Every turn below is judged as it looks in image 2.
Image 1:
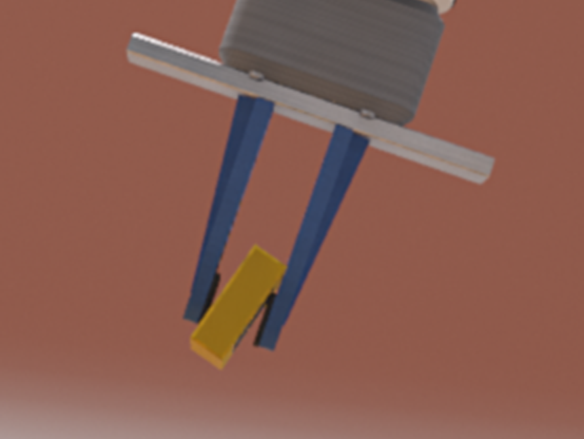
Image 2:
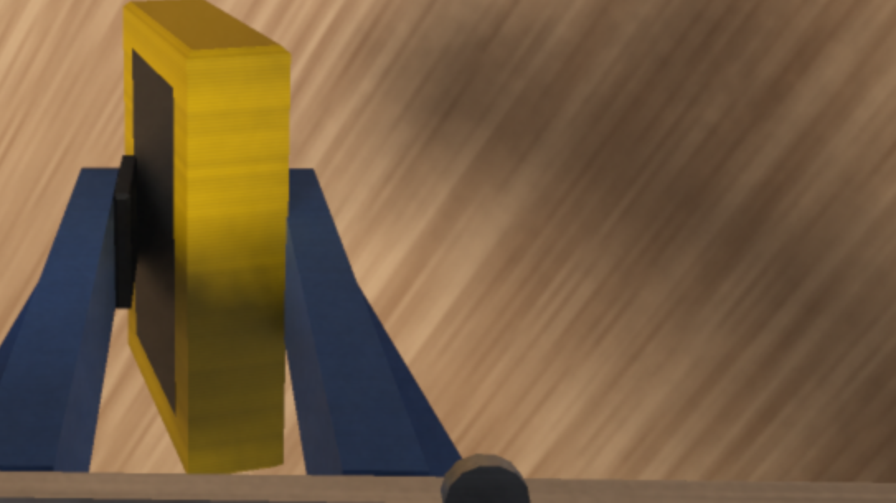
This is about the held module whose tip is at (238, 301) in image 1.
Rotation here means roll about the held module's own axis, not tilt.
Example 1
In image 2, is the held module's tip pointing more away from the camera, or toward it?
away
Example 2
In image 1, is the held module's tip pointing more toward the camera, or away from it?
toward
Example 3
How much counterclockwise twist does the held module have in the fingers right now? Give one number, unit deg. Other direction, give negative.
15
